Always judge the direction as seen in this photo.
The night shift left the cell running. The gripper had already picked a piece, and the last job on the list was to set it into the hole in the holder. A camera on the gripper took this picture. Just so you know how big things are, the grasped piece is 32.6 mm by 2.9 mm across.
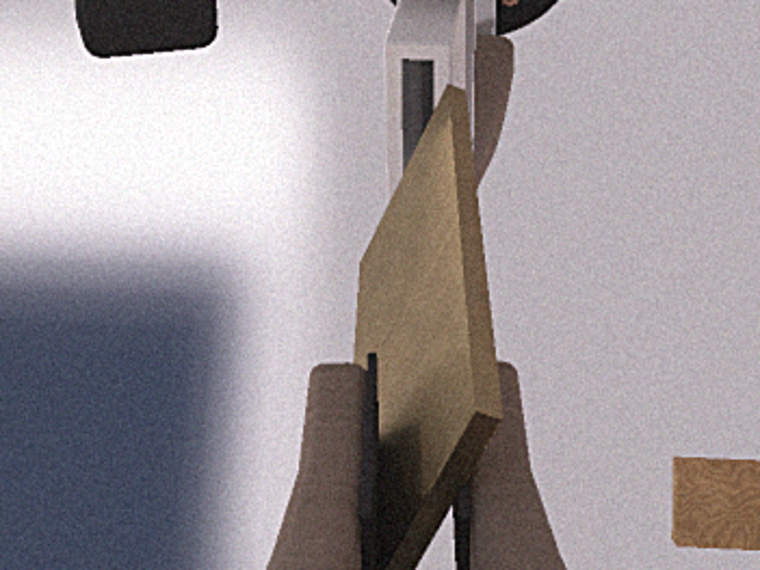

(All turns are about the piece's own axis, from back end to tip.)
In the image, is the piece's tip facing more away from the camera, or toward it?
away
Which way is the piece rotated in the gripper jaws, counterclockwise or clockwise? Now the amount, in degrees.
24° clockwise
